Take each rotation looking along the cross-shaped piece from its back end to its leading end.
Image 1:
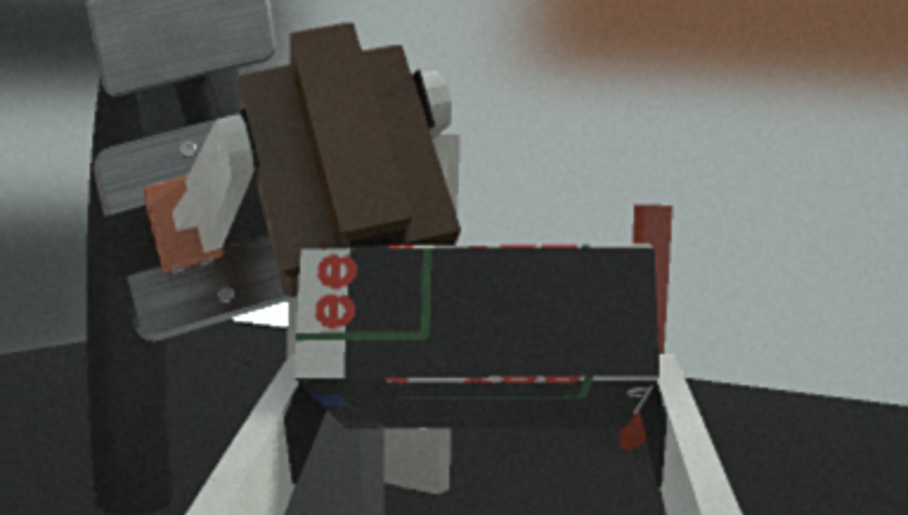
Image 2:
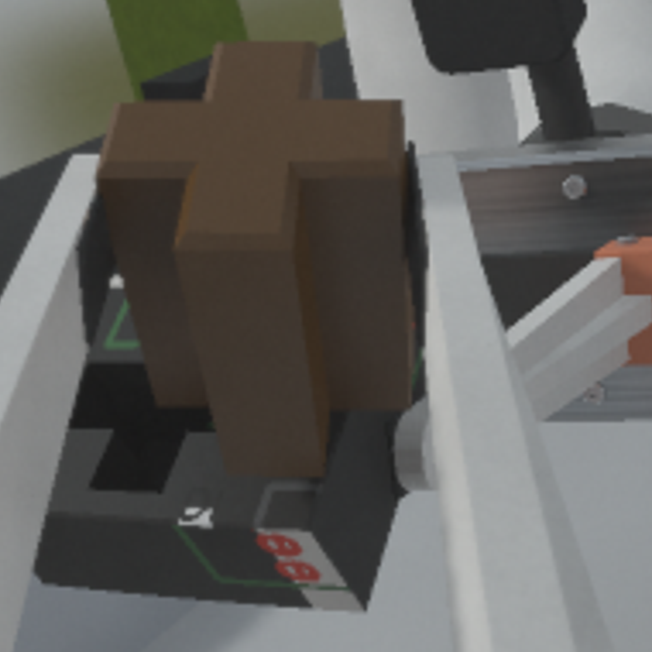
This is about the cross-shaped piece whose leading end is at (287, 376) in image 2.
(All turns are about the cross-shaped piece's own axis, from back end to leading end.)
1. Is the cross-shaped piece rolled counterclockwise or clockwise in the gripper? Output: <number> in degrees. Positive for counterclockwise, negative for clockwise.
-4
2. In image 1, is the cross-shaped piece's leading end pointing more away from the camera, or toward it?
Toward
